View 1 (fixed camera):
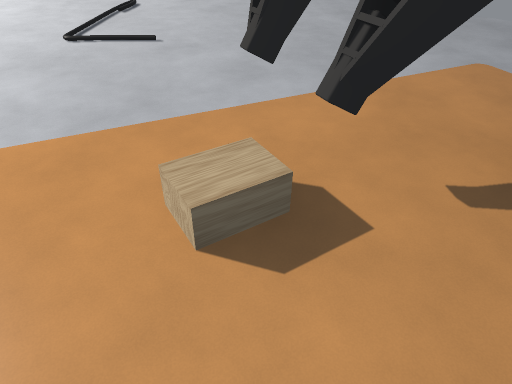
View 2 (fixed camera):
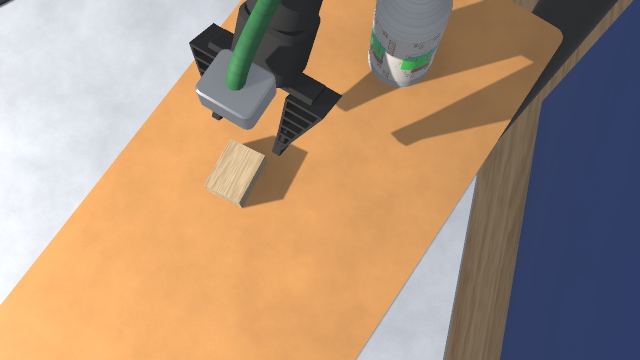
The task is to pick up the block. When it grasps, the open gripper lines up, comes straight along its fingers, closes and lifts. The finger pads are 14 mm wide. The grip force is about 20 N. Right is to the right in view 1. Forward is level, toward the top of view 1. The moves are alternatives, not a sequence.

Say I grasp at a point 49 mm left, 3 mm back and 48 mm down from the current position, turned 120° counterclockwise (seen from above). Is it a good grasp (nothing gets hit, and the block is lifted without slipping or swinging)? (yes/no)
no

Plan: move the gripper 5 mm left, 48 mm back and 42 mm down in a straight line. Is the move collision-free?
No.

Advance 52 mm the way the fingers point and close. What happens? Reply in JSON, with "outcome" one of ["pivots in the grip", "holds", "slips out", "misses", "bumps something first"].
{"outcome": "holds"}

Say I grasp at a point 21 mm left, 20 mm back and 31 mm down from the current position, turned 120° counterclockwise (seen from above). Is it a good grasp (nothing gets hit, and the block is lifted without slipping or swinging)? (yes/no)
no

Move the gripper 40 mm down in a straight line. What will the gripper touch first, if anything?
Nothing

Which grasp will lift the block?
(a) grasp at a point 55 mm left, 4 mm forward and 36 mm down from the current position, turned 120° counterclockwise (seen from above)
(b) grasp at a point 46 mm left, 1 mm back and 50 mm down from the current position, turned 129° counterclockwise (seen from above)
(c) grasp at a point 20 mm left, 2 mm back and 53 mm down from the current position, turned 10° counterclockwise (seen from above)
(c)

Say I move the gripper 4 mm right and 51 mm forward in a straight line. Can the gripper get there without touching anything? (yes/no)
yes

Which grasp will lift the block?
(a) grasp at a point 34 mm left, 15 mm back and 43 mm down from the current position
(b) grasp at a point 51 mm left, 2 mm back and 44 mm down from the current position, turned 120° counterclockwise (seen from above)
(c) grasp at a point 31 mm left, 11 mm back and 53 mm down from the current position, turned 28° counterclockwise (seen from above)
(a)
